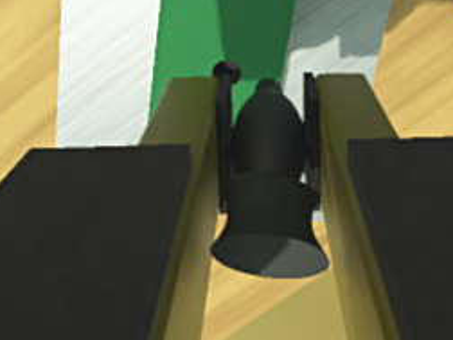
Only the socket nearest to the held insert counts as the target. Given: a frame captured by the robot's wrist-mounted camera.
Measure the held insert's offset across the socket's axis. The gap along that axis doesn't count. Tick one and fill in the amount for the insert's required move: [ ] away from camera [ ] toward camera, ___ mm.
Away from camera, 1.7 mm

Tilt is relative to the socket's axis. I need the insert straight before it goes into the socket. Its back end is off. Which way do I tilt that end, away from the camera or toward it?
Away from the camera.

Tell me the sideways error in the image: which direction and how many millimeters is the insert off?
Right, 9.8 mm

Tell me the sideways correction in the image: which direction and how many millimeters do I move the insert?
Left, 9.8 mm

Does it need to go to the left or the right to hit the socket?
left
